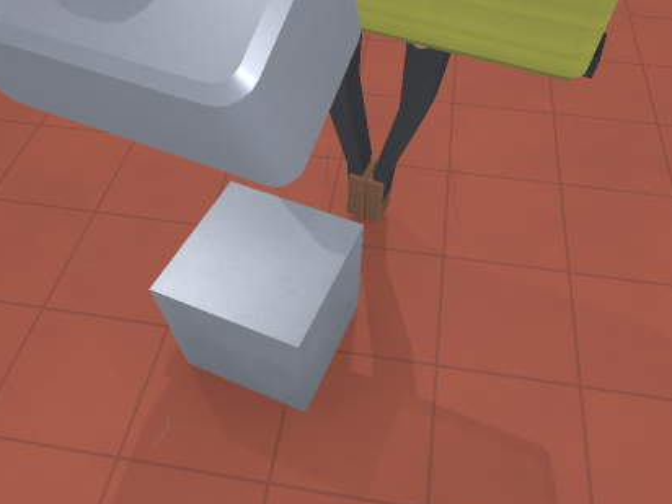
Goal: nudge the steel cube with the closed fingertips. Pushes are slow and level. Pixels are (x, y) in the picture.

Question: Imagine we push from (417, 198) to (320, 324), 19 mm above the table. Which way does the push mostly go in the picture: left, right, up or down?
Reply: down

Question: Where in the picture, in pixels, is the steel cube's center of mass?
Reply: (269, 299)

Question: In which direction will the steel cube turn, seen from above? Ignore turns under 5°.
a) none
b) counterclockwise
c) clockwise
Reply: c
